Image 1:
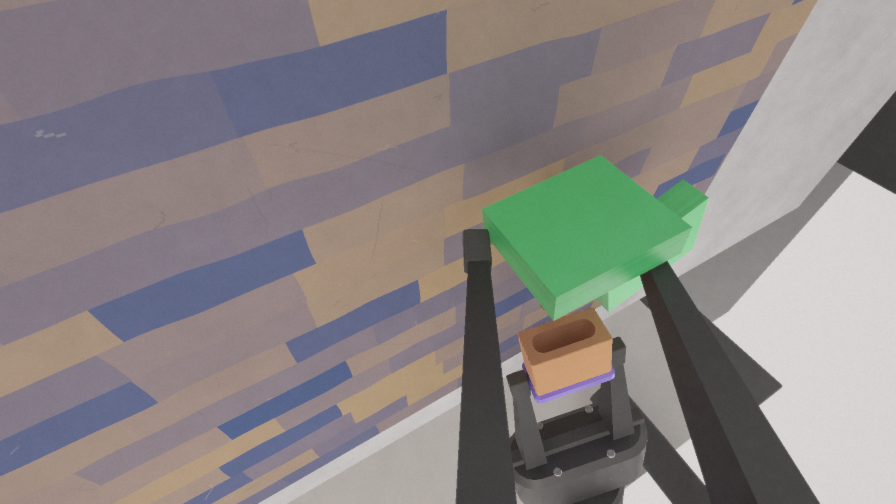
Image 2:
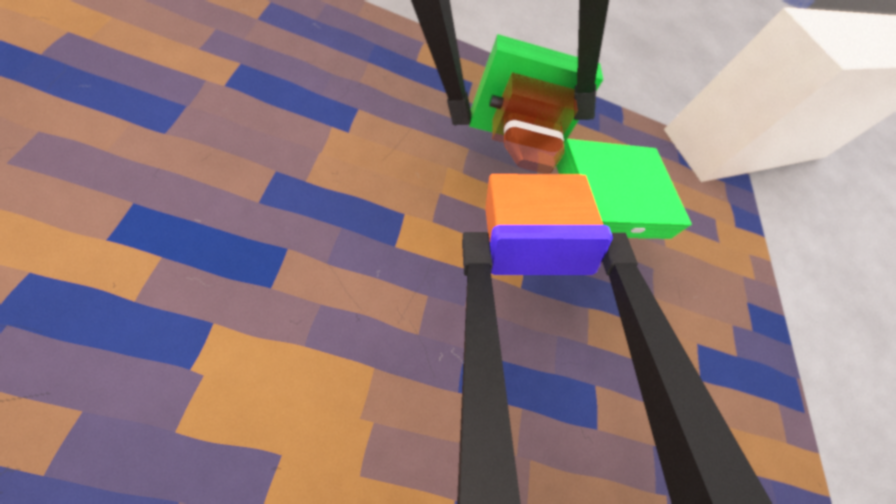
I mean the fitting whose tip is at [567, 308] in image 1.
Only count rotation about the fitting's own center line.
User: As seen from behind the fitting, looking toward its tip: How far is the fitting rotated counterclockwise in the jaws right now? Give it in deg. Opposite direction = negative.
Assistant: 26
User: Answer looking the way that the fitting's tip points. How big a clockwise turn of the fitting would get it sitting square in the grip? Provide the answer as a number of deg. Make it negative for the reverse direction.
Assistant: 26
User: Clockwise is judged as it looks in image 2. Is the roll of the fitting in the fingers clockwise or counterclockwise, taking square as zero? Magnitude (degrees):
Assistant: clockwise, 26°
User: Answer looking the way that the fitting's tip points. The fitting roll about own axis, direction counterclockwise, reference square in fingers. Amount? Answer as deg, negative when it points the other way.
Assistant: 26
